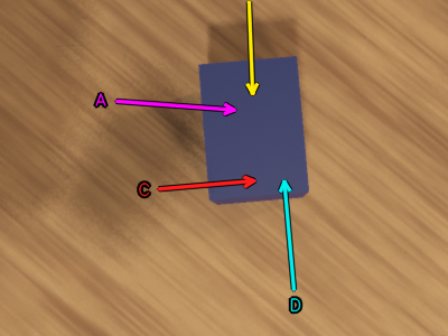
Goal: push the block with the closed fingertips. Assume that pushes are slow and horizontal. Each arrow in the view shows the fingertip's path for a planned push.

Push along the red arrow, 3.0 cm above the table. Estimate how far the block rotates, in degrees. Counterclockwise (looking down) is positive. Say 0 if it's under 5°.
30
